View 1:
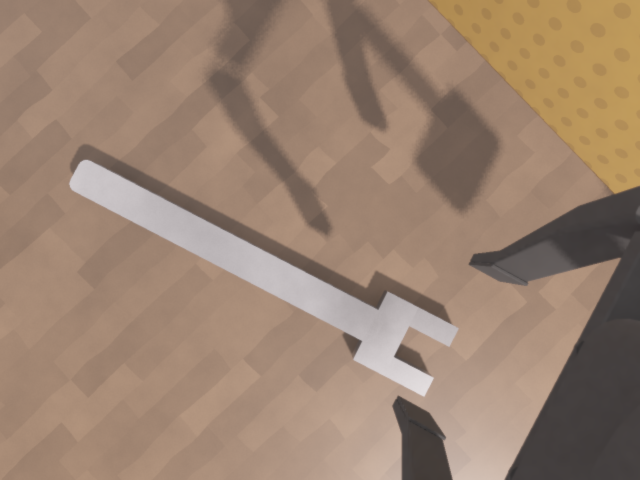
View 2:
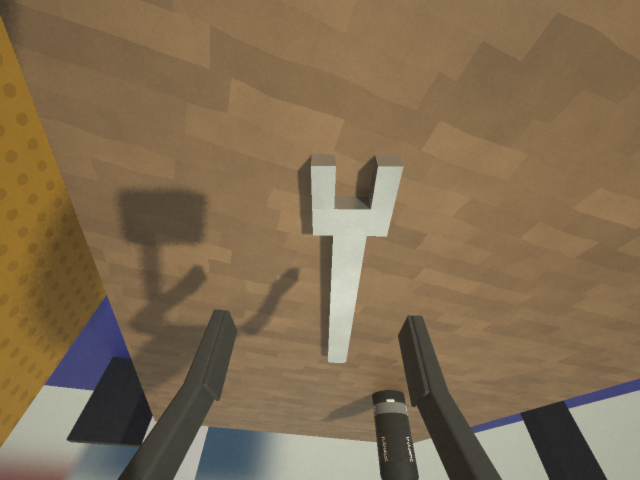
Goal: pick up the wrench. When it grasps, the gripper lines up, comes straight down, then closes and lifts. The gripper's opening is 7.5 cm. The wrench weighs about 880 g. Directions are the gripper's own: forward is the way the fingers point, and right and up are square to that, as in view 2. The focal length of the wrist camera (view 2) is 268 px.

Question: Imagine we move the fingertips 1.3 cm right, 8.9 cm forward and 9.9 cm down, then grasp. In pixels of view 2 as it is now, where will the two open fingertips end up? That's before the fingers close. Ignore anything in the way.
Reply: [292, 286] and [372, 288]

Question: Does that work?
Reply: Yes.

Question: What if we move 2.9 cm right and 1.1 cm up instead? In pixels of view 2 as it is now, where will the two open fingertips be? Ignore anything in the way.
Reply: [296, 309] and [476, 315]

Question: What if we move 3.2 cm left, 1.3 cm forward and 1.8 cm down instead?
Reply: [187, 313] and [329, 317]

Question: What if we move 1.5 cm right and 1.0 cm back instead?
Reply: [264, 343] and [443, 348]
